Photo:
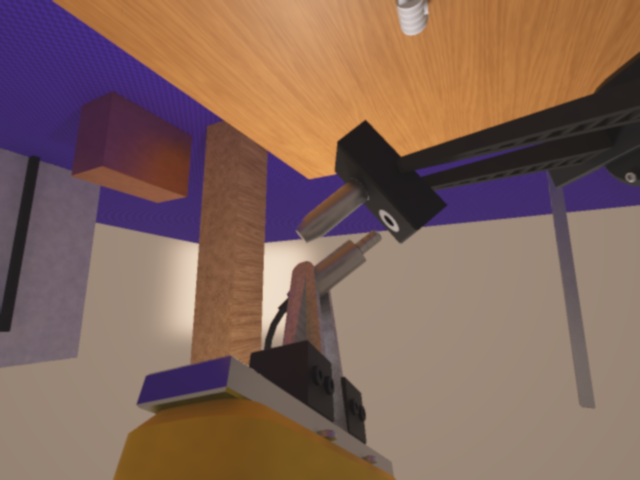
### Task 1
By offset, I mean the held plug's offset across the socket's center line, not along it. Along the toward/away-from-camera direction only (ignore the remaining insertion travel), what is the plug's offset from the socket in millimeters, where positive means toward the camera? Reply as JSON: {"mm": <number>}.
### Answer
{"mm": 5.3}

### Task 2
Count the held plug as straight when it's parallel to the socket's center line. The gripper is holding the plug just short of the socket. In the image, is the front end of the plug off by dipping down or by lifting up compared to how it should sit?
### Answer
down

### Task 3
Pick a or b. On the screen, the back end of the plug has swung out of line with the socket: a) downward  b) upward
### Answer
b

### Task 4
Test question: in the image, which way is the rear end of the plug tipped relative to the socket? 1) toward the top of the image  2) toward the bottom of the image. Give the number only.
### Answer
1
